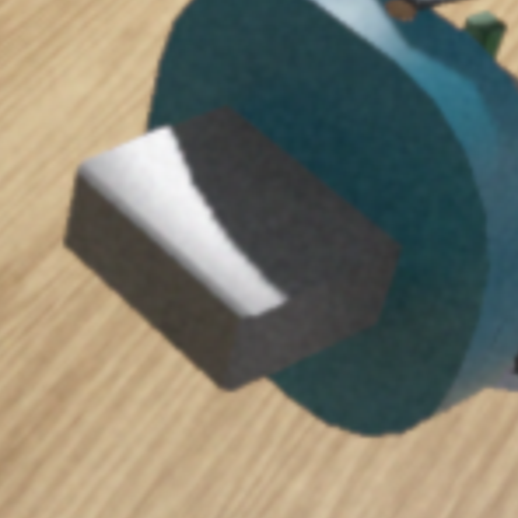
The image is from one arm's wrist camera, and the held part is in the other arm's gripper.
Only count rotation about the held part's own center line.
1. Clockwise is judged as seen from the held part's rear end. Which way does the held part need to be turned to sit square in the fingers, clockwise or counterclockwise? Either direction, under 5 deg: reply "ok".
Clockwise
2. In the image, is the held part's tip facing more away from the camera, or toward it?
Toward
